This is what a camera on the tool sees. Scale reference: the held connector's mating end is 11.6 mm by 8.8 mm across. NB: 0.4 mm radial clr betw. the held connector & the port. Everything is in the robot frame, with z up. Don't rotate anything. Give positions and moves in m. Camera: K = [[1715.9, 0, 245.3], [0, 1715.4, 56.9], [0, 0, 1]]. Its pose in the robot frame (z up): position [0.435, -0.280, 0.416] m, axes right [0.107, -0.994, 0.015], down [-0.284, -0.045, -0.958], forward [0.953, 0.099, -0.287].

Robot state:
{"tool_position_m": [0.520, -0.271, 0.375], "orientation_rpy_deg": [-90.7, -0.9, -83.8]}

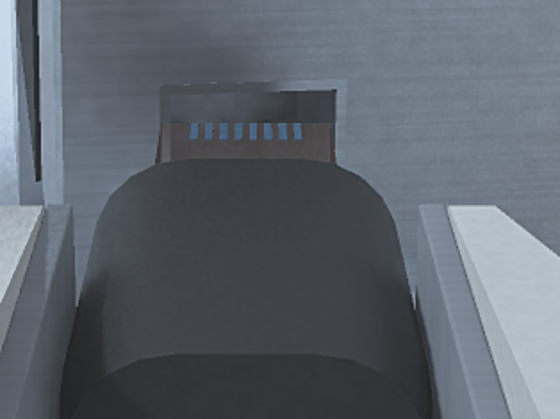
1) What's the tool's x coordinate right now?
0.520

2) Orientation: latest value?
[-90.7, -0.9, -83.8]

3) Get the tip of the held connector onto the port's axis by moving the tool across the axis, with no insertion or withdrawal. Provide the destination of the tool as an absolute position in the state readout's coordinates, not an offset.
[0.520, -0.273, 0.374]

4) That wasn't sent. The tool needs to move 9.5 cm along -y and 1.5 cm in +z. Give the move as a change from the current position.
[0.000, -0.095, 0.015]
